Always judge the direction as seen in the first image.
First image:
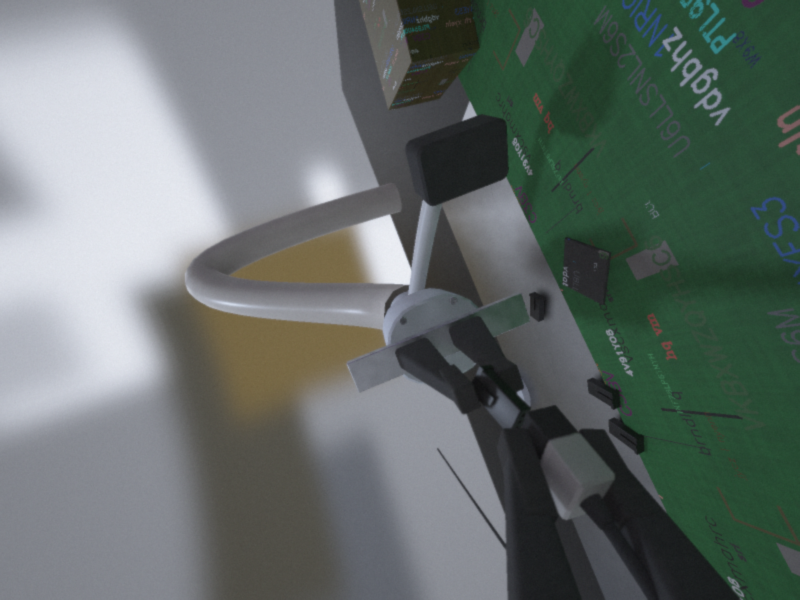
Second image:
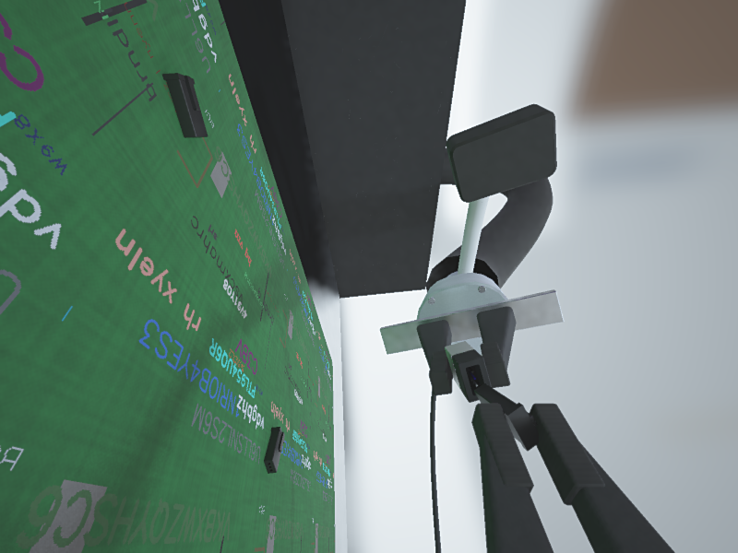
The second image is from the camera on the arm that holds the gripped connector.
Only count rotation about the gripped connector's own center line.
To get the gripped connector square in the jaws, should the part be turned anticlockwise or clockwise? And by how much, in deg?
30° anticlockwise
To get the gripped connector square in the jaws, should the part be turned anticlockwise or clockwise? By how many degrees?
30° anticlockwise
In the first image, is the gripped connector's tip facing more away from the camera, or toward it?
toward
